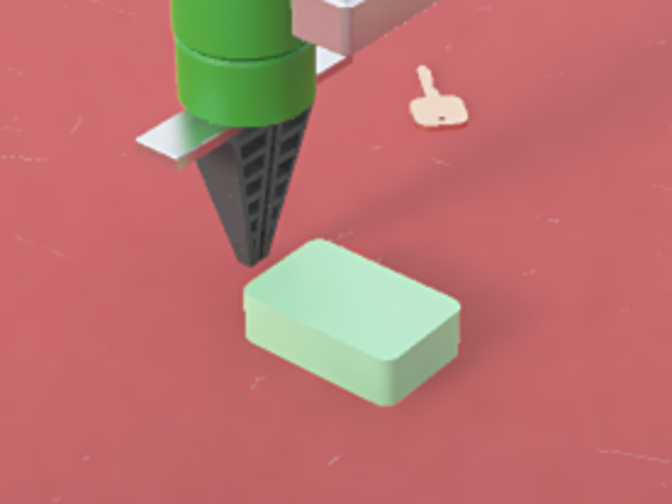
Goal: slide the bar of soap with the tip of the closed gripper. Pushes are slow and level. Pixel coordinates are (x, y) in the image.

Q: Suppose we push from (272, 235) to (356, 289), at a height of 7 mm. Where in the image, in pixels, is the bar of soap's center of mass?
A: (351, 320)

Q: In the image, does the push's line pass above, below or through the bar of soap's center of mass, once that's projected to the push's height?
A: Above it

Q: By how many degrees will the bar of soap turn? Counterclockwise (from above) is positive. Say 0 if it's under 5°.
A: -12
